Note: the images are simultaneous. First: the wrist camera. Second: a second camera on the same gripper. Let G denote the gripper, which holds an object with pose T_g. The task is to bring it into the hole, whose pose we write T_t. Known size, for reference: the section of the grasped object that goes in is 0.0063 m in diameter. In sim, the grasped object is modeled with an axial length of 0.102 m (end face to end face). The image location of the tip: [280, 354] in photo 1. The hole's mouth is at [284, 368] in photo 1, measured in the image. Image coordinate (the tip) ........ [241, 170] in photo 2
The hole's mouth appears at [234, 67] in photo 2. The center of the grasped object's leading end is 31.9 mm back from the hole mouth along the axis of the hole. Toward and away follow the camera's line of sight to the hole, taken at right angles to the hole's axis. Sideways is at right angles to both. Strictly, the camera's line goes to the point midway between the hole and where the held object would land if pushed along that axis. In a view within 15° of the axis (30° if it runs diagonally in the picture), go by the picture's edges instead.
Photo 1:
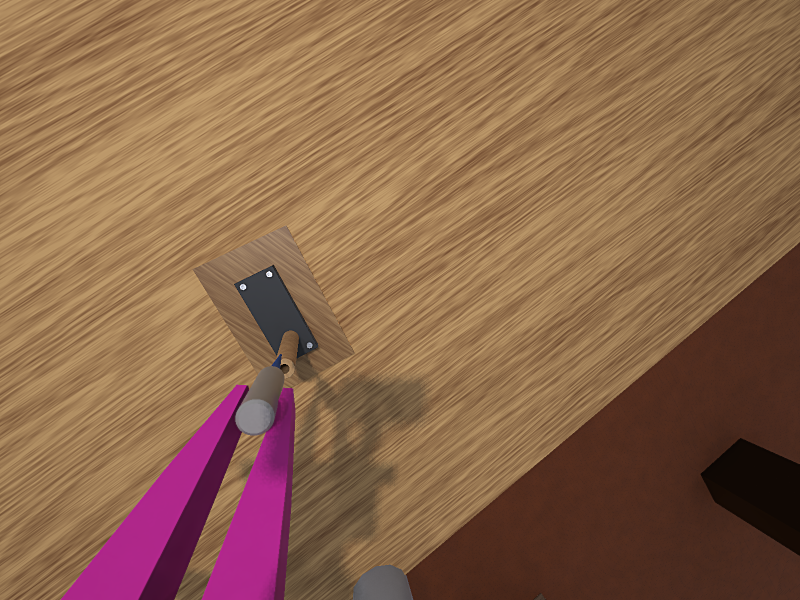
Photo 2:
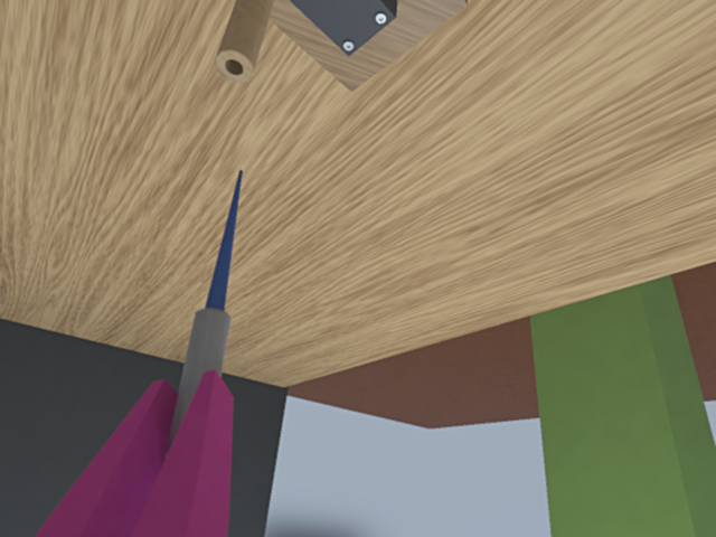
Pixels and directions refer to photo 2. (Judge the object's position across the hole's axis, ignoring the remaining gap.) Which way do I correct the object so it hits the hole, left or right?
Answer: left
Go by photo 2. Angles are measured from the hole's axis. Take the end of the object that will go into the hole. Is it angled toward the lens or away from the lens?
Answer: Toward the lens
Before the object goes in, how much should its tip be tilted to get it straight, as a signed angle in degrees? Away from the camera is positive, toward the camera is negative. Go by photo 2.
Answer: +4°
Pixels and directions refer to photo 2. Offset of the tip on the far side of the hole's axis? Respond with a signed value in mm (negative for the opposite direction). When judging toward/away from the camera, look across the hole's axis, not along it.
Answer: +14.4
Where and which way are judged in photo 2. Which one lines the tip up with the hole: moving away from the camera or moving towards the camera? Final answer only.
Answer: towards
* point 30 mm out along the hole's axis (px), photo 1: [280, 385]
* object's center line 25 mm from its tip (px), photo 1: [276, 364]
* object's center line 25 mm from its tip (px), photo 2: [229, 232]
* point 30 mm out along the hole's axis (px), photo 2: [214, 128]
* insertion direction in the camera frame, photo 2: [0.09, -0.88, 0.47]
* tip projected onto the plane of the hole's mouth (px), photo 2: [258, 107]
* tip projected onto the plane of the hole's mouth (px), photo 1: [284, 340]
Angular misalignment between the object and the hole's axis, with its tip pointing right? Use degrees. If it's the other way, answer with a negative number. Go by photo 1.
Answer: +1
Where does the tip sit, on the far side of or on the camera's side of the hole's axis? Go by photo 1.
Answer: camera's side
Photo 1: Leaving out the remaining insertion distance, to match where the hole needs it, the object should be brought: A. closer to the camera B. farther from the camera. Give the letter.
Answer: B
